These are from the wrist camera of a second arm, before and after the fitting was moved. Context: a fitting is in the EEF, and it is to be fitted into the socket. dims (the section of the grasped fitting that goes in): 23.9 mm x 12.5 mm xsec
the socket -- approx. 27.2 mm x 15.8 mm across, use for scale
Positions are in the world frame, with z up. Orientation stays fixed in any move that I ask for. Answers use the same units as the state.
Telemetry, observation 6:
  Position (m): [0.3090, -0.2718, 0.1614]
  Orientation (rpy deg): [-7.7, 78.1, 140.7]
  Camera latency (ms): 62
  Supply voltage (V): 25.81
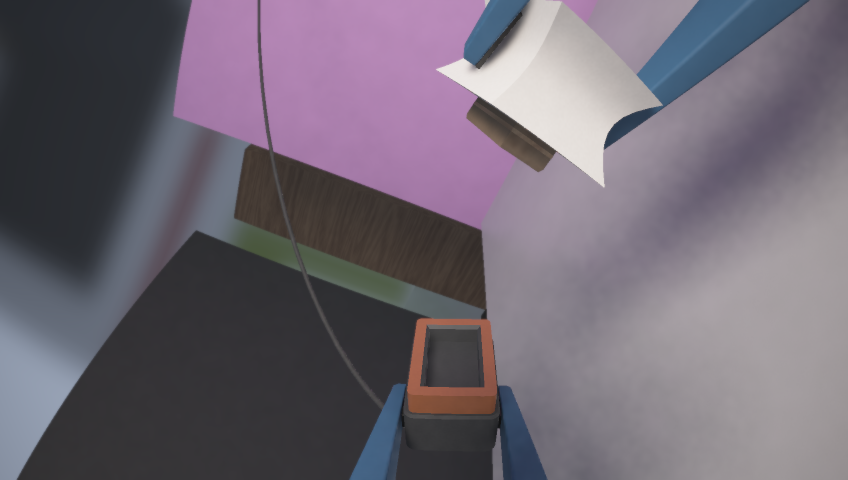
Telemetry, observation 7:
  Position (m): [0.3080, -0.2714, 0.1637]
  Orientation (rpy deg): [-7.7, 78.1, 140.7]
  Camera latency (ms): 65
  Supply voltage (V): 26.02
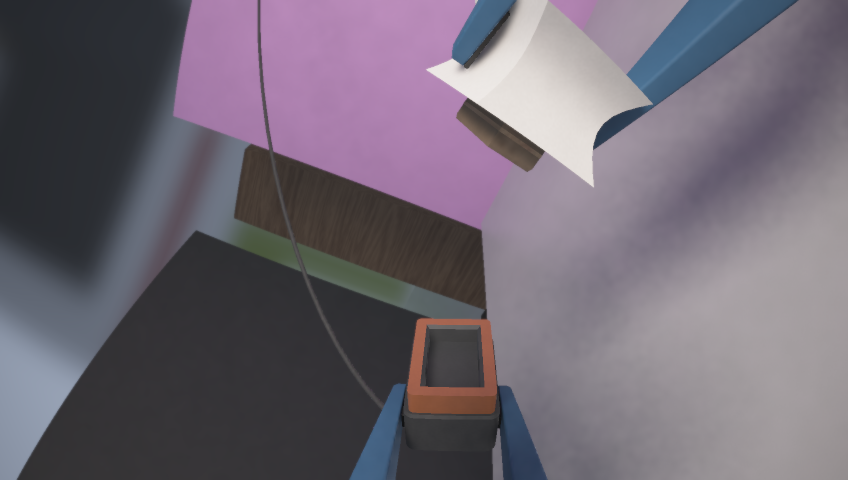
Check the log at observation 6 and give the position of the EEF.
[0.3090, -0.2718, 0.1614]

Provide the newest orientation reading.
[-7.7, 78.1, 140.7]

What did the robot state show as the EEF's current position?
[0.3080, -0.2714, 0.1637]
